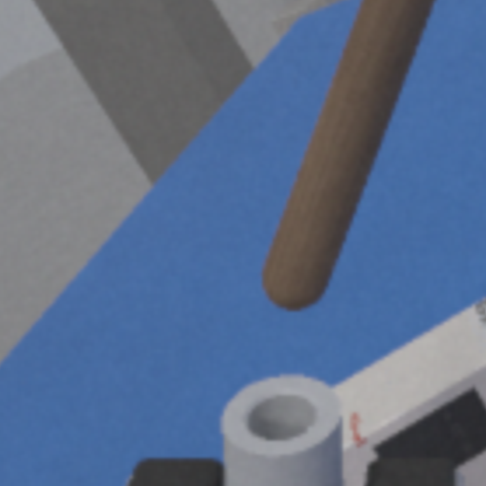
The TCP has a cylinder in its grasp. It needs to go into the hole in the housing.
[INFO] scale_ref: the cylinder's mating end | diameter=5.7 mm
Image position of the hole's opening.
[282, 414]
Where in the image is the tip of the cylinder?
[284, 305]
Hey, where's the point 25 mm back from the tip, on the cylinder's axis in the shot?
[386, 32]
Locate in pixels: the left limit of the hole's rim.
[247, 418]
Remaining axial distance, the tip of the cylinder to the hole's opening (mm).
11 mm
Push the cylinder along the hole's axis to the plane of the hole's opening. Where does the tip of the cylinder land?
[289, 413]
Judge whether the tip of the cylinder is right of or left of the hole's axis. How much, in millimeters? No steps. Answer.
right, 1 mm
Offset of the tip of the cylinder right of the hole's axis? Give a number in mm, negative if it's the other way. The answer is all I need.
+1
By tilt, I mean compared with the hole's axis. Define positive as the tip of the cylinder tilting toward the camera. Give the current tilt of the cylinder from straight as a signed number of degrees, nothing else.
6
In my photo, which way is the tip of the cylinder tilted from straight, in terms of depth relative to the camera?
Toward the camera
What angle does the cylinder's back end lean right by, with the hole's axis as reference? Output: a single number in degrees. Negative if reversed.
+21
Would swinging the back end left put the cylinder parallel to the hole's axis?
yes
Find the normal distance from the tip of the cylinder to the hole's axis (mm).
1 mm
